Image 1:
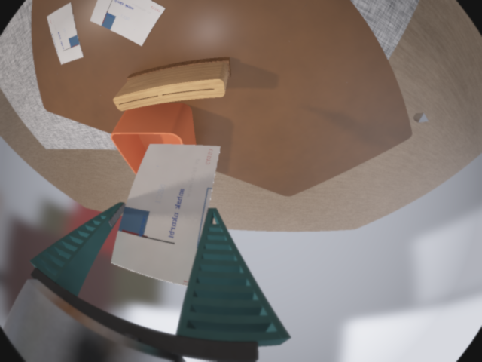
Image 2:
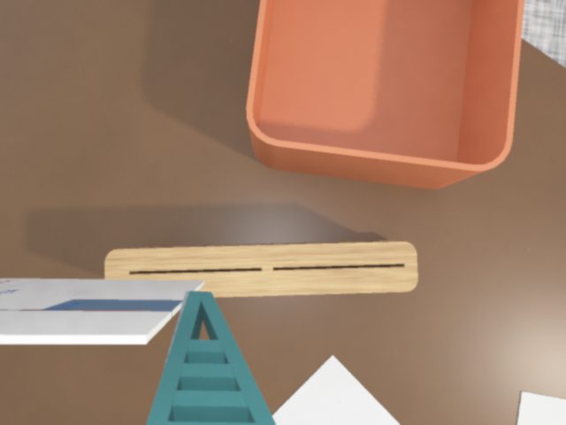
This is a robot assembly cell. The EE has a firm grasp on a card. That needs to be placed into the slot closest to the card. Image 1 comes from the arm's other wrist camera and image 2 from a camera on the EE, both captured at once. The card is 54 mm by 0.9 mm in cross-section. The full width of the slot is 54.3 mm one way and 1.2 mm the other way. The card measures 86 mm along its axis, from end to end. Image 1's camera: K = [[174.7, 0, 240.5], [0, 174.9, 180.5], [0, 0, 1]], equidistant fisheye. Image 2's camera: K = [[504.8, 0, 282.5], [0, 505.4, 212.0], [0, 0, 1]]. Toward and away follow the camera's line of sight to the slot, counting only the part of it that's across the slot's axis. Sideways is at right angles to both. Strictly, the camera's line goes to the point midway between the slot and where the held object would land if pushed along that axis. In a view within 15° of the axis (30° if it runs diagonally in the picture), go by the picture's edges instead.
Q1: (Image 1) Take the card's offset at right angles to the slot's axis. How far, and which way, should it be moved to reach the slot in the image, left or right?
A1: 12 mm left

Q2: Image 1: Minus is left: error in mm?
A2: 12 mm

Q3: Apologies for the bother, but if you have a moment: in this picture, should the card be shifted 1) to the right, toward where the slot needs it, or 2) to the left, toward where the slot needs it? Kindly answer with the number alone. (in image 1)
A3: 2

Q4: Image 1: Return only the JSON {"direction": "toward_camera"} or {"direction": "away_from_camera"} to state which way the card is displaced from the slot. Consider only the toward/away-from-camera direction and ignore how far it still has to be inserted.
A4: {"direction": "toward_camera"}

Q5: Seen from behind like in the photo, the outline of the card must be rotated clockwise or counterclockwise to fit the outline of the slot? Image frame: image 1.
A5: counterclockwise

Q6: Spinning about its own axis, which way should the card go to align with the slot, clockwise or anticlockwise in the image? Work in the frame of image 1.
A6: It should go anticlockwise.

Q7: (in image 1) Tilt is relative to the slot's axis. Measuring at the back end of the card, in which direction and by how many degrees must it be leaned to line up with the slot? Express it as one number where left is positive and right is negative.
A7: -3°

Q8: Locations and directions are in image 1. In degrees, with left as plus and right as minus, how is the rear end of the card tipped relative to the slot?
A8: +3°
